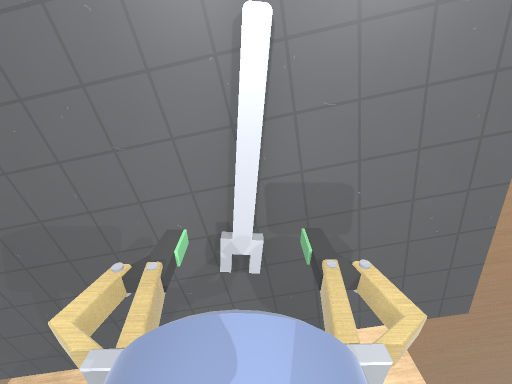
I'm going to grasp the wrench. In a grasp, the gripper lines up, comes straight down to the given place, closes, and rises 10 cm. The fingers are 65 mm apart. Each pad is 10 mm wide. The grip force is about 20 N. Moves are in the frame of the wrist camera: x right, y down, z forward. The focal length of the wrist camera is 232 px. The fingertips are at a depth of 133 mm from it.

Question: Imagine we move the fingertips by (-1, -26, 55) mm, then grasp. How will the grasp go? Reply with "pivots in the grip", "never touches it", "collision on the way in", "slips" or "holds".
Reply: never touches it

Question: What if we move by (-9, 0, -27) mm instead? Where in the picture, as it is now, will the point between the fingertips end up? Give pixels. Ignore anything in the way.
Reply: (222, 246)

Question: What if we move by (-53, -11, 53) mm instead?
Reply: (182, 209)

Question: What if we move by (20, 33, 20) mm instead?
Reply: (275, 279)

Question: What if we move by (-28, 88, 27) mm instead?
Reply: (206, 354)
